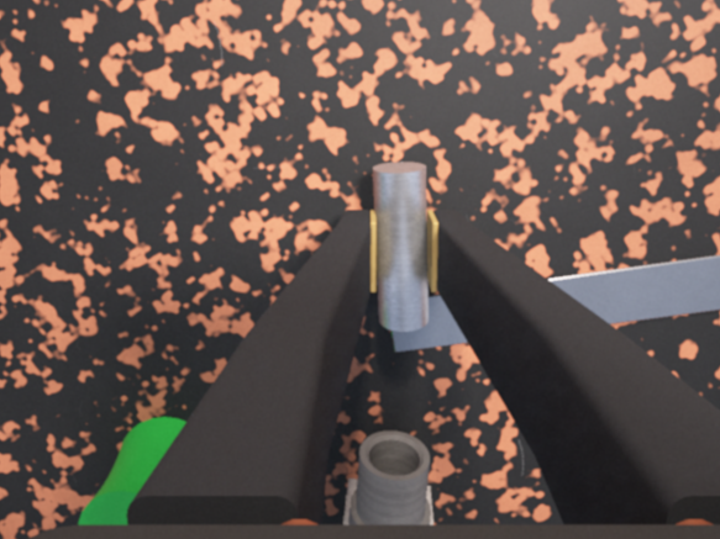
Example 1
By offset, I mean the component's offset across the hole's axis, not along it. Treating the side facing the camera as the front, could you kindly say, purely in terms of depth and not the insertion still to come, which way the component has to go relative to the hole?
Toward the front
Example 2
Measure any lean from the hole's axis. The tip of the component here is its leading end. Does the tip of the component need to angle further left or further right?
Further left
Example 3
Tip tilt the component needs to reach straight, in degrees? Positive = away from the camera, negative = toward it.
-4°
